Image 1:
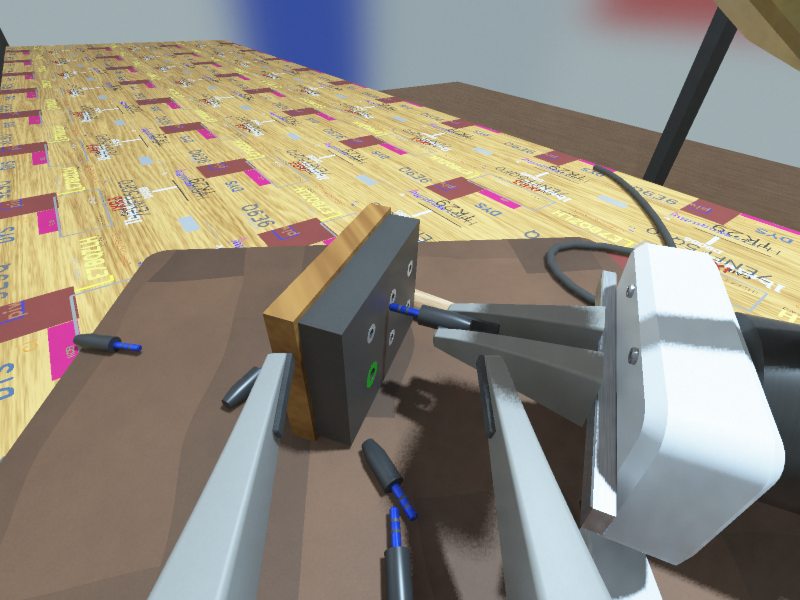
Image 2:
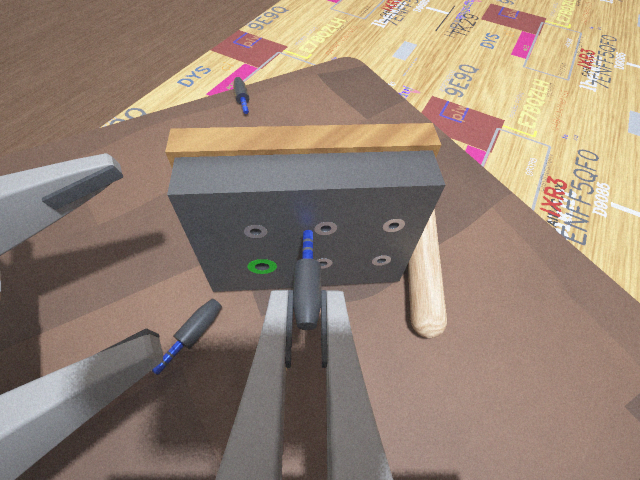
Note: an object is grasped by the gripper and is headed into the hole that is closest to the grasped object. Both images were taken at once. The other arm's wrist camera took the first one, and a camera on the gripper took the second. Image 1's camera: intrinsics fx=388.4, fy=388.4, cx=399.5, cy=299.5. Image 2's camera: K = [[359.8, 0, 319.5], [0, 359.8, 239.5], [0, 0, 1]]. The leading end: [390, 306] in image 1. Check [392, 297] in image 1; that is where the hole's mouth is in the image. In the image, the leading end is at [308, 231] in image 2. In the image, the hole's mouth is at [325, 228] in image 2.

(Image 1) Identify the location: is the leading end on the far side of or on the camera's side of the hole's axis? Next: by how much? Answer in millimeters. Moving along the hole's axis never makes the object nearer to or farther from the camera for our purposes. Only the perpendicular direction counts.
camera's side, 4.8 mm

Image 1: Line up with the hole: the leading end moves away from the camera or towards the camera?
away
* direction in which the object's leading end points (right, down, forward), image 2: [-0.01, -0.79, 0.61]
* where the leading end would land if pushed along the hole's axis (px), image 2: [307, 229]
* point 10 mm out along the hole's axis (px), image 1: [414, 302]
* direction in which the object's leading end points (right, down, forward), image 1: [-0.92, -0.23, 0.33]

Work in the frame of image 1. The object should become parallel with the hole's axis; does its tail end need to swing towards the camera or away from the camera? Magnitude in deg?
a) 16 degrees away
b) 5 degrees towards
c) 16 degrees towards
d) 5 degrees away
d
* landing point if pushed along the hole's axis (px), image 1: [387, 305]
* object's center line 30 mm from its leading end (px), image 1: [458, 324]
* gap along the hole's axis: 1.2 mm
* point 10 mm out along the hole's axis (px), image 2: [328, 252]

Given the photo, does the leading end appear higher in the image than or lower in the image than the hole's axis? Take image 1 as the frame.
lower

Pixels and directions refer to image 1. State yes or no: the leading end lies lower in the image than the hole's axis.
yes

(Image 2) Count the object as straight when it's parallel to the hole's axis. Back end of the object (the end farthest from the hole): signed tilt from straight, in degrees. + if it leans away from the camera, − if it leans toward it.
-4°

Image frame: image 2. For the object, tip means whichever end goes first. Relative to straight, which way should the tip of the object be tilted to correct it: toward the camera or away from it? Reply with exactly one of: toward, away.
toward
